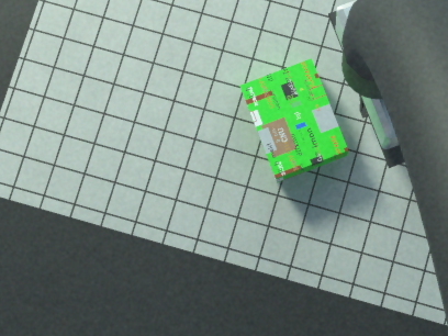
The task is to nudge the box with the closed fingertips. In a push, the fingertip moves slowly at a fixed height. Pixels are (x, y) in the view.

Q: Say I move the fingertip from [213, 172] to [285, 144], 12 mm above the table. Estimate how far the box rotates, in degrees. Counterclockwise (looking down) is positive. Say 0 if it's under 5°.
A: 12
